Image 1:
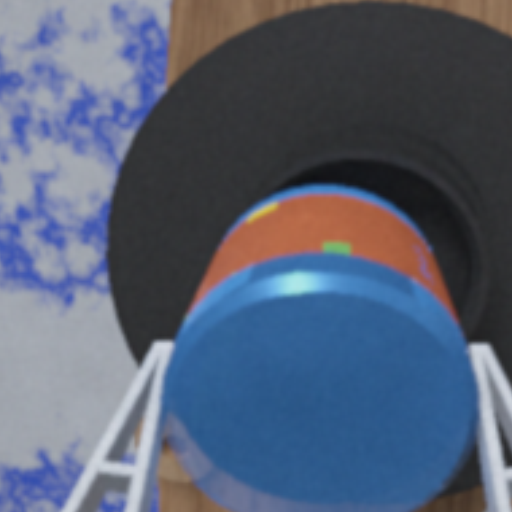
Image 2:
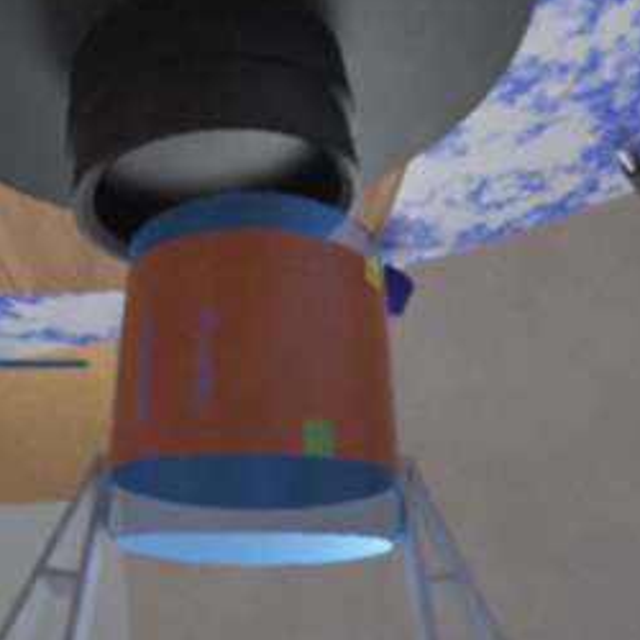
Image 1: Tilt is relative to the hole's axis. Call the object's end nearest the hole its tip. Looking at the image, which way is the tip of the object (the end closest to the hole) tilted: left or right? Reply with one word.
left
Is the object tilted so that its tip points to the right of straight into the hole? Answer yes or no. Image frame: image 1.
no
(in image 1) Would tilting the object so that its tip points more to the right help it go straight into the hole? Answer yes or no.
yes
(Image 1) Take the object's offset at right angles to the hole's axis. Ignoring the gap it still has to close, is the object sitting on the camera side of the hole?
No
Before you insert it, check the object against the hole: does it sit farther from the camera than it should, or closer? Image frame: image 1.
Farther
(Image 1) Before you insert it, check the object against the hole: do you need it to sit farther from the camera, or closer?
Closer
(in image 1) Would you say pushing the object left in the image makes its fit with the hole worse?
Yes
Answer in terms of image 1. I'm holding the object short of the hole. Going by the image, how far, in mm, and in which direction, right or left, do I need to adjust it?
6 mm, right
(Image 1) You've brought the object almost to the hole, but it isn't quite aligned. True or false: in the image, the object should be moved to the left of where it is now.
False
